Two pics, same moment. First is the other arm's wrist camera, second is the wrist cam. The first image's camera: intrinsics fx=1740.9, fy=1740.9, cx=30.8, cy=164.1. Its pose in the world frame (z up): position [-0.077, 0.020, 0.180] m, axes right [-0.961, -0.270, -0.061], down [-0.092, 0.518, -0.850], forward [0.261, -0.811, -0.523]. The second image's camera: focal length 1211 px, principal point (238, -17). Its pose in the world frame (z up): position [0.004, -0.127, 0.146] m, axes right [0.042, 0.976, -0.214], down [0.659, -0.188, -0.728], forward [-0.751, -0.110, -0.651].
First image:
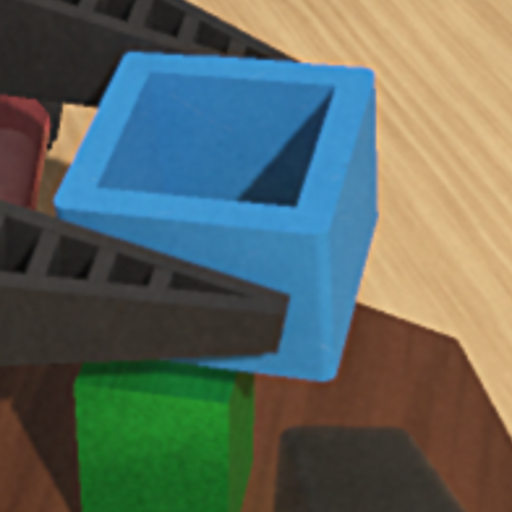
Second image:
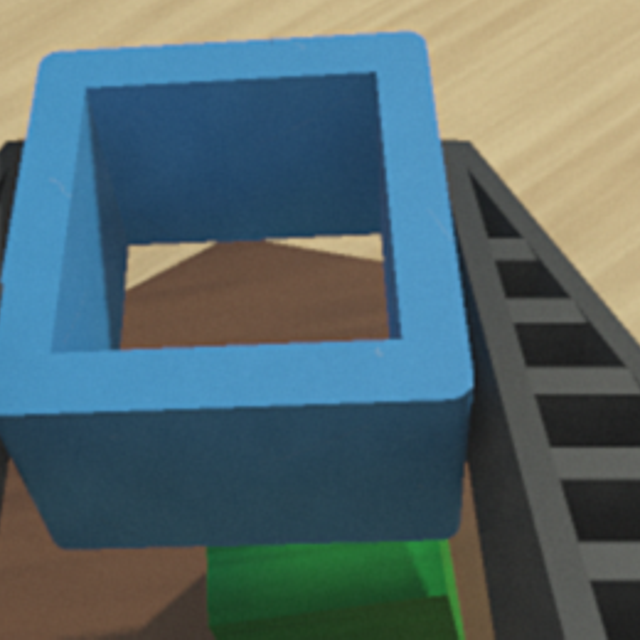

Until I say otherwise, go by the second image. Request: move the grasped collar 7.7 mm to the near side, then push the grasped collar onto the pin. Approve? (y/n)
No. Swing the grasped collar's top 6° left and 4° to the far side, pivoting on its bottom. Turn it 3° counterclockwise, as seen from its top. Then make that move, and slide it straight on.
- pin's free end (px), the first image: (166, 346)
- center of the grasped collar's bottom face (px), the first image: (231, 279)
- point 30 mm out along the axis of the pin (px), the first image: (161, 125)
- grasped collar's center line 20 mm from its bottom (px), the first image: (219, 140)
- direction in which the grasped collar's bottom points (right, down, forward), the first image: [0.14, 0.79, 0.60]
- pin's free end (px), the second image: (315, 491)
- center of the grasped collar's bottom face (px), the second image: (253, 356)
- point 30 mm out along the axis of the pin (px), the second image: (232, 271)
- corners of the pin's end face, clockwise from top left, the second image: (202, 403), (411, 371), (448, 593), (207, 626)
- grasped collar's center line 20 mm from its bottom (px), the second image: (228, 206)
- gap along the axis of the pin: 8.7 mm
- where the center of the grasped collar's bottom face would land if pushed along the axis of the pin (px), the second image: (275, 411)
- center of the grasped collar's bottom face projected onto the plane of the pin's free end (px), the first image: (231, 339)
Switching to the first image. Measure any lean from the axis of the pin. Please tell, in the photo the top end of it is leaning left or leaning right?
left
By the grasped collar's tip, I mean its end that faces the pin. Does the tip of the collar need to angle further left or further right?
Further left
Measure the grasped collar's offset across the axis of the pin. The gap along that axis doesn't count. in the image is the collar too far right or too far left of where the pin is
too far right
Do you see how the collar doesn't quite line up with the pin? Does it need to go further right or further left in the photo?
It needs to go further left.
